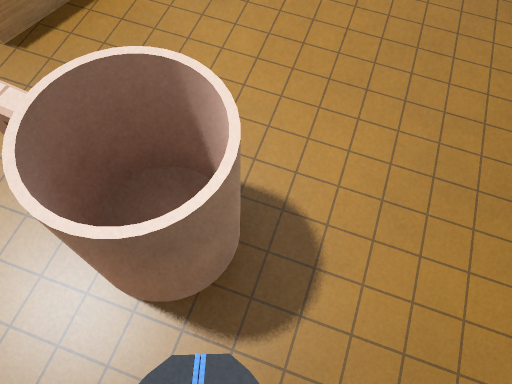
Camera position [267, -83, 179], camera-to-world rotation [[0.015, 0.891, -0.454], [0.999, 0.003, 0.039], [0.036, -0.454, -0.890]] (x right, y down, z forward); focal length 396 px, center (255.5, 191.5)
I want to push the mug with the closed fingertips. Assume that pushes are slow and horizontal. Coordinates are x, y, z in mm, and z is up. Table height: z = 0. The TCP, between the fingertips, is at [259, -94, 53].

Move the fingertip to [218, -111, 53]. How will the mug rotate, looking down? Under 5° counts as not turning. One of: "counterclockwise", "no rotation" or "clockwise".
no rotation
